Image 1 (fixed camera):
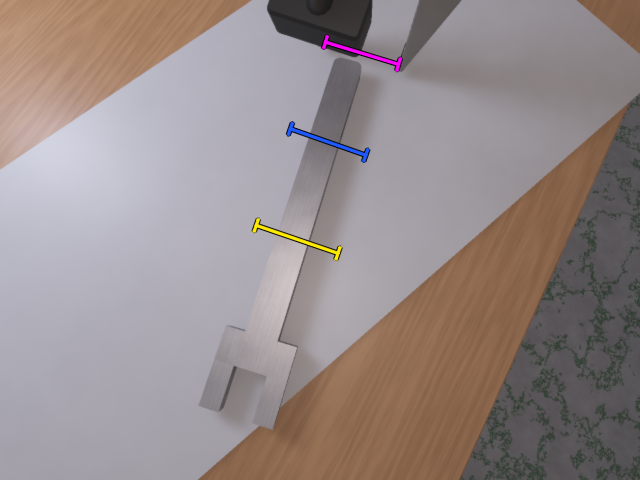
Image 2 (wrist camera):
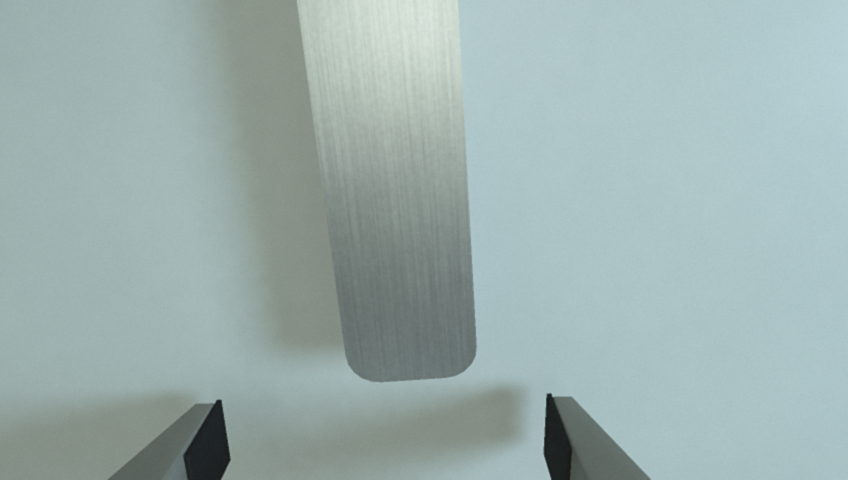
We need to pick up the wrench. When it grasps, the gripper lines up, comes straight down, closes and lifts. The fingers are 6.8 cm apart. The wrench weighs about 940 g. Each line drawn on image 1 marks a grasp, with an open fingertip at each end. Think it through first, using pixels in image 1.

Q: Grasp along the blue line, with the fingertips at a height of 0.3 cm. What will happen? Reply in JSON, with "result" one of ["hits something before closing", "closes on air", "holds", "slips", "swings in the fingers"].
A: Open fingertips: (290, 128) and (365, 155)
Way in: clear.
The fingers overlap it by 1.2 cm from their tips.
Width at the pads: 2.5 cm
Once gripped, the pads press on it head-on.
Weight: about 940 g
Center of mass: (293, 238), 8.9 cm horizontally from the middle of where it's gripped
That's more twist than the pads can resist.
Answer: {"result": "swings in the fingers"}
